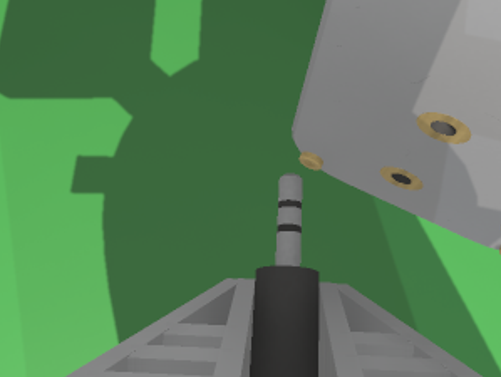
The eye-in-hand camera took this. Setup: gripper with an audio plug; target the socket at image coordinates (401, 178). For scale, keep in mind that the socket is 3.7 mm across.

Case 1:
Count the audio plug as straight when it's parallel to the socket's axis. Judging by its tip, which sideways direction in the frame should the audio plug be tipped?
Right
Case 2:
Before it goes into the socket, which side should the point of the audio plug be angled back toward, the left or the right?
It should be angled back toward the right.
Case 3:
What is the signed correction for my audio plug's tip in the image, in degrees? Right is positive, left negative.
22°
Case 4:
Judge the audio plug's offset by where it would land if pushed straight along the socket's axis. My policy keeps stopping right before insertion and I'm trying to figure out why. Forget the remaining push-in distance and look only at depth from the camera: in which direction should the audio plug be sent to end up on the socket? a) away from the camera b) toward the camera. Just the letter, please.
a
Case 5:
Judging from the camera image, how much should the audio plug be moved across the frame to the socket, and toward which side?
16.4 mm toward the right
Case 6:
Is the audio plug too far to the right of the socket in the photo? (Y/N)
N
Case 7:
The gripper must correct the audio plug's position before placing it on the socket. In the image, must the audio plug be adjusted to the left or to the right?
To the right
